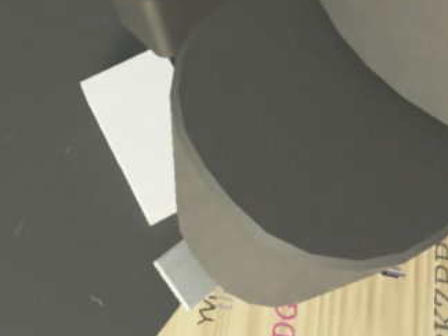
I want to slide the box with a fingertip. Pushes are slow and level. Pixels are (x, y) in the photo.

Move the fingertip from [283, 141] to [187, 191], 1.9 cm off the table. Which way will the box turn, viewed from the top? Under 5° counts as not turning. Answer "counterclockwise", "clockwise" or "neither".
clockwise
